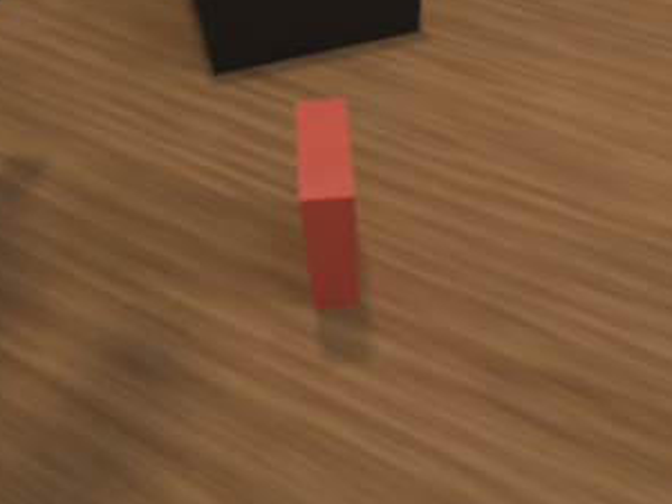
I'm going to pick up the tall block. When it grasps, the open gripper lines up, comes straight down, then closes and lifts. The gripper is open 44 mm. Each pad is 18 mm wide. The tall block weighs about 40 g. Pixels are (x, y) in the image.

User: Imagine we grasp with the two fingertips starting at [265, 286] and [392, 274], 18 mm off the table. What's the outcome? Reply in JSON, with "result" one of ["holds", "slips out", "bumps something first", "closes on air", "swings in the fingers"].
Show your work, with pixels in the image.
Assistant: Way in: clear.
The fingers overlap it by 45 mm from their tips.
Width at the pads: 16 mm
Once gripped, the pads press on it head-on.
Weight: about 40 g
Center of mass: [329, 208], 19 mm horizontally from the middle of where it's gripped
The pads can hold that.
Answer: {"result": "holds"}
